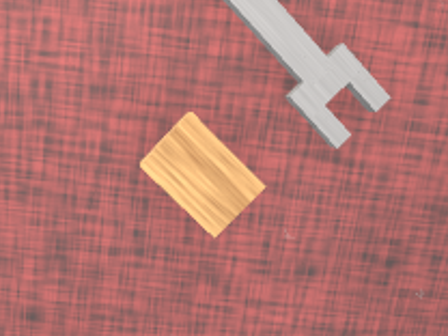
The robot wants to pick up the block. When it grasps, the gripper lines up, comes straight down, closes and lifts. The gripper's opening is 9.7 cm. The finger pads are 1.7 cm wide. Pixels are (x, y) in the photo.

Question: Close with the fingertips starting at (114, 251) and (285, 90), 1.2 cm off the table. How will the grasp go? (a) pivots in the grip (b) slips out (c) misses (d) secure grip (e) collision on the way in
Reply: d
